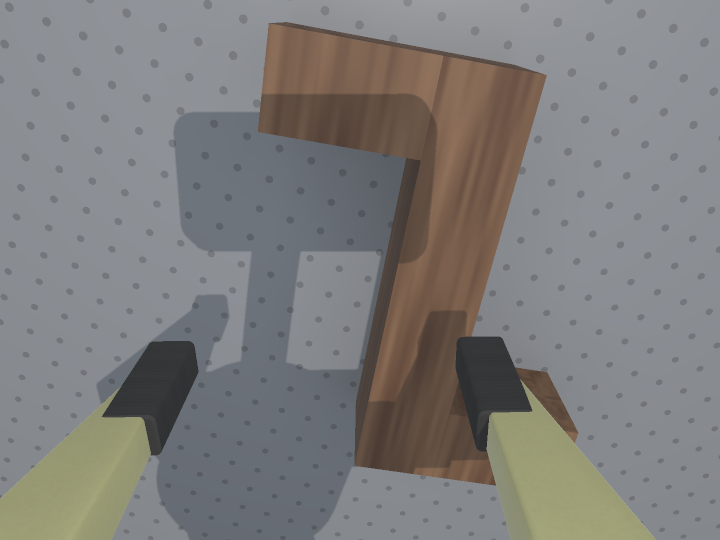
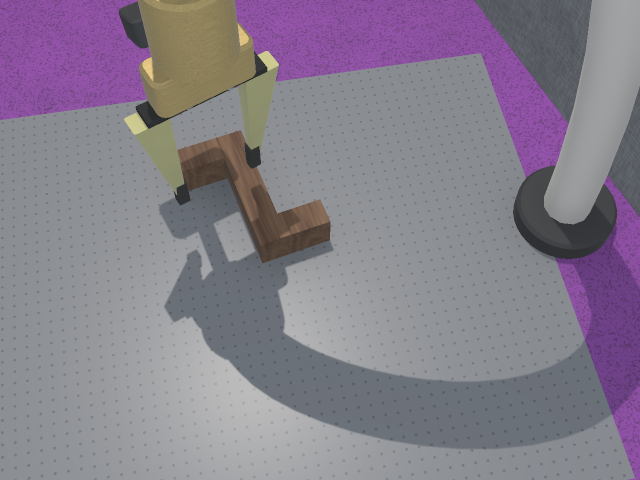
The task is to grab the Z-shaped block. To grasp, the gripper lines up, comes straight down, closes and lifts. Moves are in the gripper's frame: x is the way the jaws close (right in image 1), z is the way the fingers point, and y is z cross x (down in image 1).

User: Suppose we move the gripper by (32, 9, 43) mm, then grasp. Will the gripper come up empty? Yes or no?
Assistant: No

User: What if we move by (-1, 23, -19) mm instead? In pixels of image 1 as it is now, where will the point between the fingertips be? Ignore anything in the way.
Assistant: (322, 496)

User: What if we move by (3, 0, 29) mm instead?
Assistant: (344, 298)

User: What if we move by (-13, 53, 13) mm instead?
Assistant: (292, 492)

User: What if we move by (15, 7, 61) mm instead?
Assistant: (383, 273)

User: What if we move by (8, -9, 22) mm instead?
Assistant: (361, 277)

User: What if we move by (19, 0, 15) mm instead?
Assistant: (405, 322)
